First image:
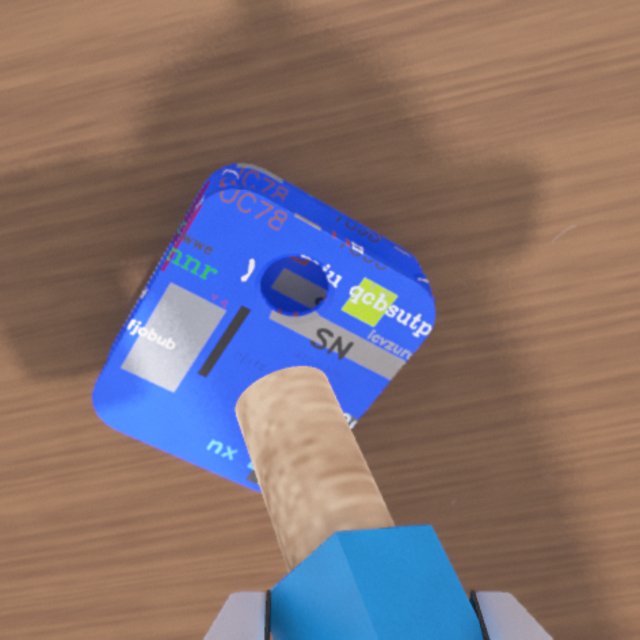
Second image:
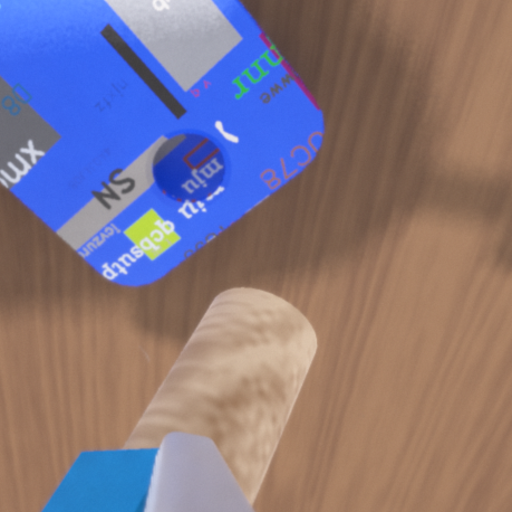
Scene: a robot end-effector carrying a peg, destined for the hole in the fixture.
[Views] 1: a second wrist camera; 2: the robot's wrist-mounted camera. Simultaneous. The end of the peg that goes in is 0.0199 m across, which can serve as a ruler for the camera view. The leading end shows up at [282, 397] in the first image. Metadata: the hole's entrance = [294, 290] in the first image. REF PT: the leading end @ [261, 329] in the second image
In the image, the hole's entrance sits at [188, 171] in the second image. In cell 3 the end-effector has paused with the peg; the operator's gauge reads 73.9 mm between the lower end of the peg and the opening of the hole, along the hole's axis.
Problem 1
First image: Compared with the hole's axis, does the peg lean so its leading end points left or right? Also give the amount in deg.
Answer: left, 20 degrees
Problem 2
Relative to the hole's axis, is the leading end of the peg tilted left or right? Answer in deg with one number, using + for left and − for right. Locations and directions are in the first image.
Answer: 20
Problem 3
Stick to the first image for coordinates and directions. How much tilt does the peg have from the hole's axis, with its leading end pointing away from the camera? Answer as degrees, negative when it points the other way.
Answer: -19
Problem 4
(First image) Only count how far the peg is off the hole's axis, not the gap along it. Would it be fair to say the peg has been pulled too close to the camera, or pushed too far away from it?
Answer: pulled
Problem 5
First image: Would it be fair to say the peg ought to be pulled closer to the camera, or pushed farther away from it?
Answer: pushed
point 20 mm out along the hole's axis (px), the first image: [294, 323]
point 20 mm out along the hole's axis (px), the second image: [185, 197]
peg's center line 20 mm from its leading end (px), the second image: [215, 419]
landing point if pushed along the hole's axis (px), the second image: [242, 179]
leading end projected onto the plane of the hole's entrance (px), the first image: [286, 244]
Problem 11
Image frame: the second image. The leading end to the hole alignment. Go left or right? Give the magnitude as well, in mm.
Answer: left, 16 mm
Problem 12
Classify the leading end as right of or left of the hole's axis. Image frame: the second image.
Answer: right
